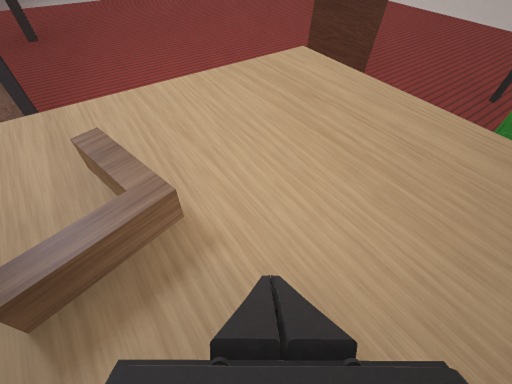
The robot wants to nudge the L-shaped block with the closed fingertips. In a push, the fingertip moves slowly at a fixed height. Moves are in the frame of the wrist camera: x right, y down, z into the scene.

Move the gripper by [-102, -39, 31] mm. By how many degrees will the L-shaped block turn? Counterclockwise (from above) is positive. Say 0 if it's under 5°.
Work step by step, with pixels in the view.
The push goes from [270, 285] to [94, 200].
In the view, it goes mostly left.
The center of mass is at [109, 206].
The push's line passes through the center of mass.
Pushing left, through the center of mass, slides it with almost no turn.
Answer: 0
